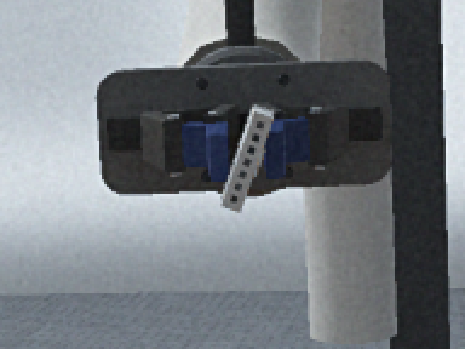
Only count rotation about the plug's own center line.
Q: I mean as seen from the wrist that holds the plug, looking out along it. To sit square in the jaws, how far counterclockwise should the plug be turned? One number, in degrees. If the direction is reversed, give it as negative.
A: -22

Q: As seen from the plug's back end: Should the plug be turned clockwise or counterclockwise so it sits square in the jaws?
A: clockwise

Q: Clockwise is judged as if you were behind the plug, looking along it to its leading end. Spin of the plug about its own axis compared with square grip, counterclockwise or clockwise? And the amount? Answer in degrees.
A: 22 degrees counterclockwise
